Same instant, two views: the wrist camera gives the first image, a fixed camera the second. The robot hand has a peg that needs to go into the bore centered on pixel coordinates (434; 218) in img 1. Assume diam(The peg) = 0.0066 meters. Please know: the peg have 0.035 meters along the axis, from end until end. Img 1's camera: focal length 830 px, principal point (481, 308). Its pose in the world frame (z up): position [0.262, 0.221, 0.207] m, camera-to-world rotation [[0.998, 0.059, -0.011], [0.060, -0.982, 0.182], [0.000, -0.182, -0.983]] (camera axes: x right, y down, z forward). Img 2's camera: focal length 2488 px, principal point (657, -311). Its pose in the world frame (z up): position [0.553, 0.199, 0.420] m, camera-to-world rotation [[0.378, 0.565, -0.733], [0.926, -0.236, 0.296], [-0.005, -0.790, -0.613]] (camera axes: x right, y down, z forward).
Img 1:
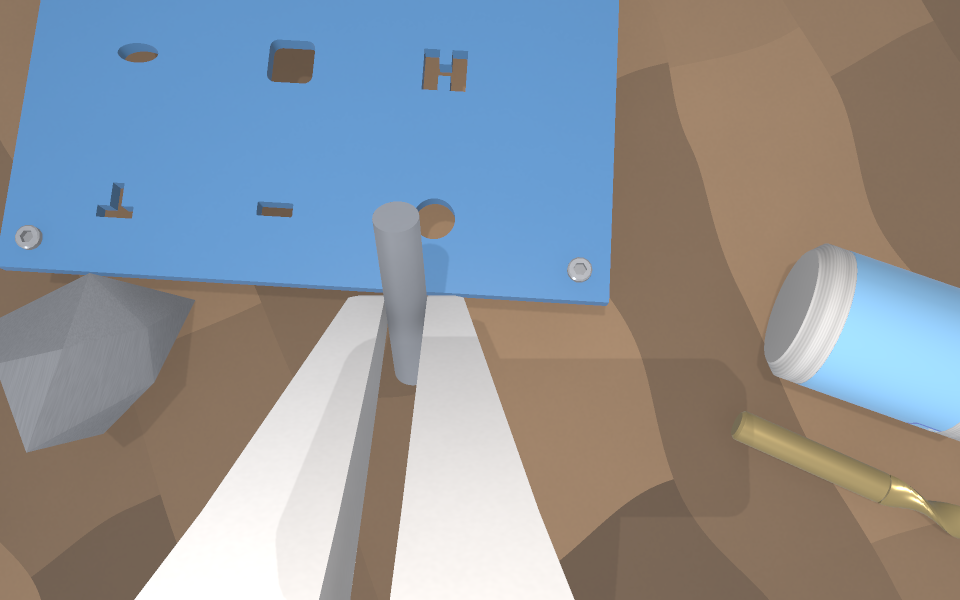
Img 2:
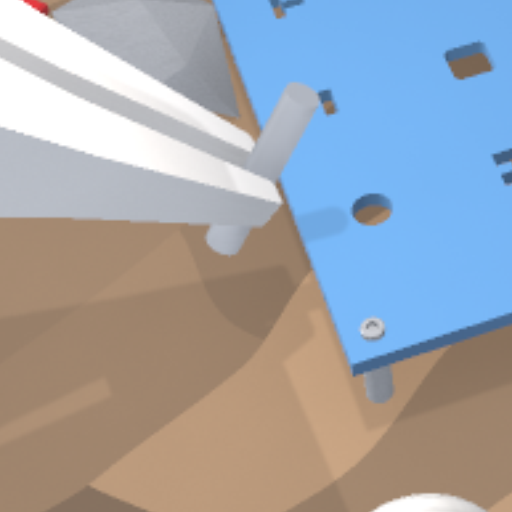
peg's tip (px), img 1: (414, 369)
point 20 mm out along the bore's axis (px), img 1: (426, 181)
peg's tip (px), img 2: (222, 242)
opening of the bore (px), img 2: (372, 209)
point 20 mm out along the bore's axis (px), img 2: (363, 135)
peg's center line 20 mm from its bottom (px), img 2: (268, 159)
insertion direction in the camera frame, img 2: [0.01, 0.79, 0.61]
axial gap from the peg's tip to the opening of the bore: 2 mm
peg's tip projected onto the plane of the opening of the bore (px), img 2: (223, 249)
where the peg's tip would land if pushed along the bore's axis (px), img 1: (415, 371)

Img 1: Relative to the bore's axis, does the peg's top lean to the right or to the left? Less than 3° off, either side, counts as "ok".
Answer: ok

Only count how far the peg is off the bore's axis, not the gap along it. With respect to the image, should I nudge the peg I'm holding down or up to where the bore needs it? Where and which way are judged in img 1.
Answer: up

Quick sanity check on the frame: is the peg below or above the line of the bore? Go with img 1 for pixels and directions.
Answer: Below

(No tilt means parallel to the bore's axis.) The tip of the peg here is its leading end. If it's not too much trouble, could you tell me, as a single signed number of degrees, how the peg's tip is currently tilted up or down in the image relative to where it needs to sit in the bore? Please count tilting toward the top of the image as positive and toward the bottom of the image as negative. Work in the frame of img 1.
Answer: -32°

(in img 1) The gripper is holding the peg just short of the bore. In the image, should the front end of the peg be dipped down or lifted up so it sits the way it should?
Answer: up

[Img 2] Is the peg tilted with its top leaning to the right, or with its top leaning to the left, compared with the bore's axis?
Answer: right
